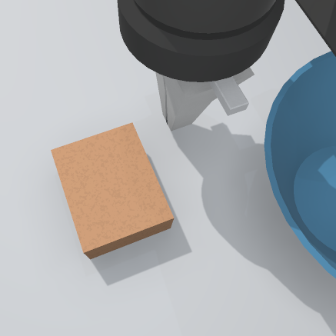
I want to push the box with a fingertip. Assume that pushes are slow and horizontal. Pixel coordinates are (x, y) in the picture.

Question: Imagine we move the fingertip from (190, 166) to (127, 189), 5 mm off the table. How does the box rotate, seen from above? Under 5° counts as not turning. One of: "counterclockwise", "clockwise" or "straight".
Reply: straight
